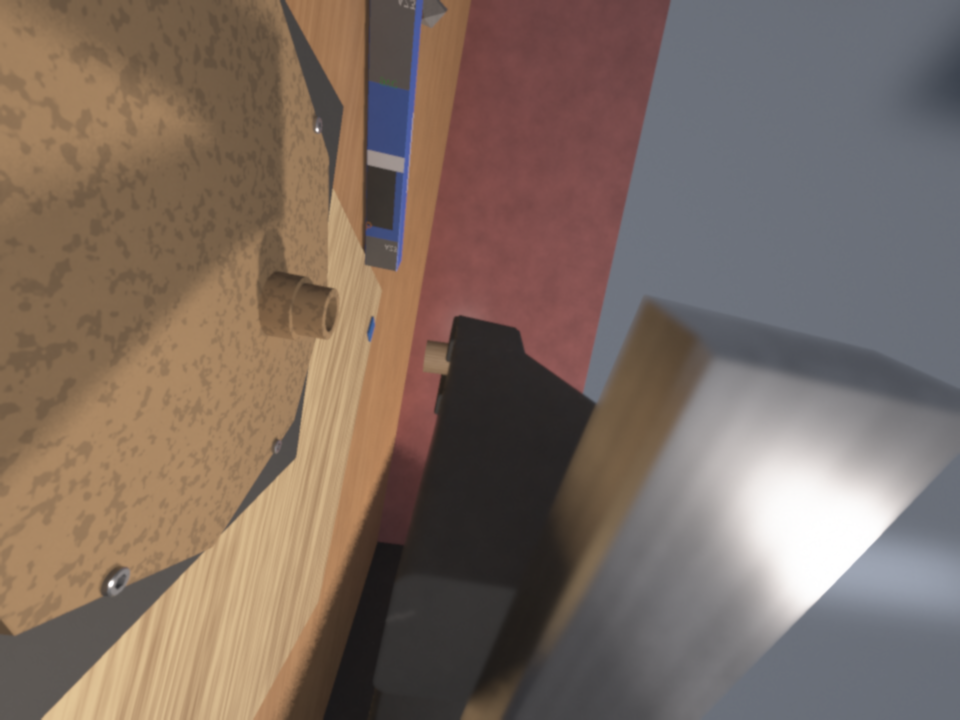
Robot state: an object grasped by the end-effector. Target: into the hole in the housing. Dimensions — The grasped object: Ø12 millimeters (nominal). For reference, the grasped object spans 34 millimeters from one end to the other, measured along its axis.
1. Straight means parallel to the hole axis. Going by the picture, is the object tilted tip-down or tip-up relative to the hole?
tip-down
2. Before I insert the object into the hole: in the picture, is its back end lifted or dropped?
Lifted
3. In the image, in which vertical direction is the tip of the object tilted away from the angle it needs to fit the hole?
Down
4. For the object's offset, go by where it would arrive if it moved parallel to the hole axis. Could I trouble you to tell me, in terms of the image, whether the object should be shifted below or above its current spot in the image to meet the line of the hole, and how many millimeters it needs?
Above, 8.5 mm
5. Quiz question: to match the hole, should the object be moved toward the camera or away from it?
Toward it
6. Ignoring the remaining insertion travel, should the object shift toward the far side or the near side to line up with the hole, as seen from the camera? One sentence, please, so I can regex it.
It should shift toward the near side.
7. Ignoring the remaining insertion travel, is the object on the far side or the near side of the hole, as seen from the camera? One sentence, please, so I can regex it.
It is on the far side.
